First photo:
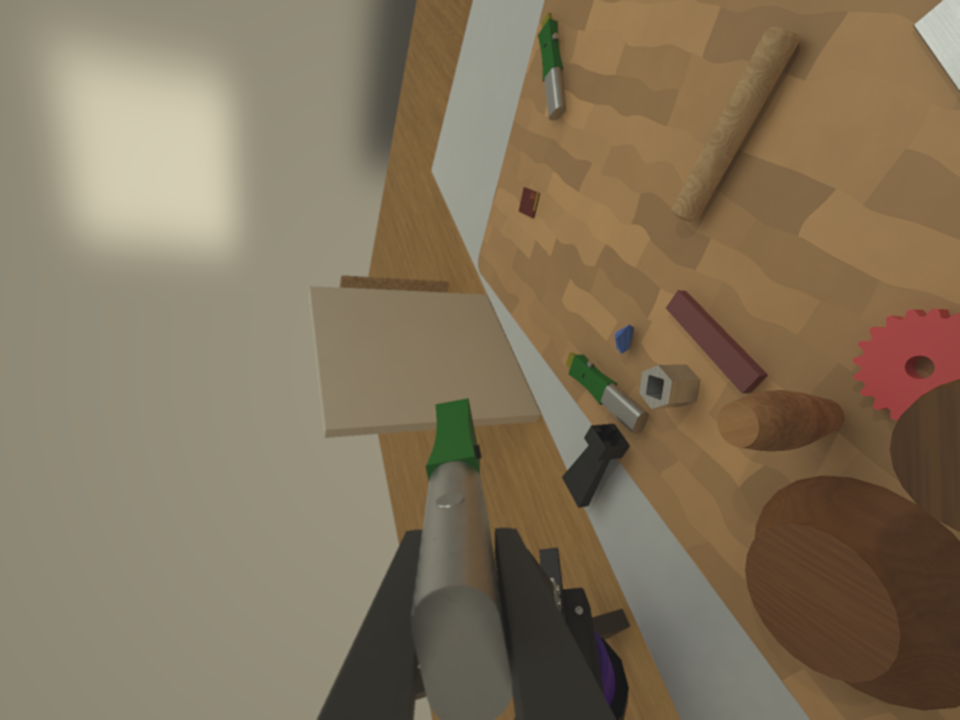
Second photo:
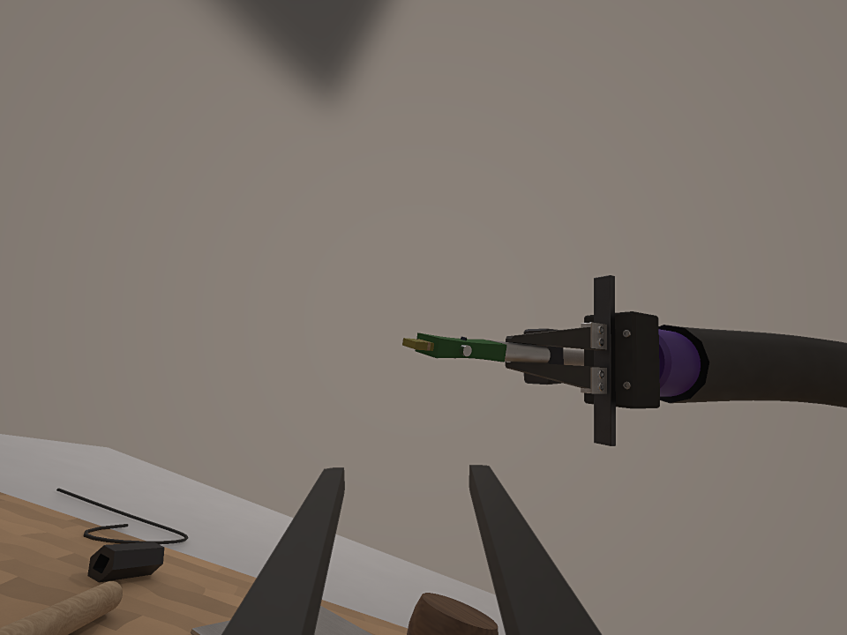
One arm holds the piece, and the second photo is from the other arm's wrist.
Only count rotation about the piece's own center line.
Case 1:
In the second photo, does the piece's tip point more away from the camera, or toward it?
Toward
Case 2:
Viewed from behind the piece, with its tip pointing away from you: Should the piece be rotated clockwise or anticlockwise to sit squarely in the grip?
Clockwise
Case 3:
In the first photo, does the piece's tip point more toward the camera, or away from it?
Away
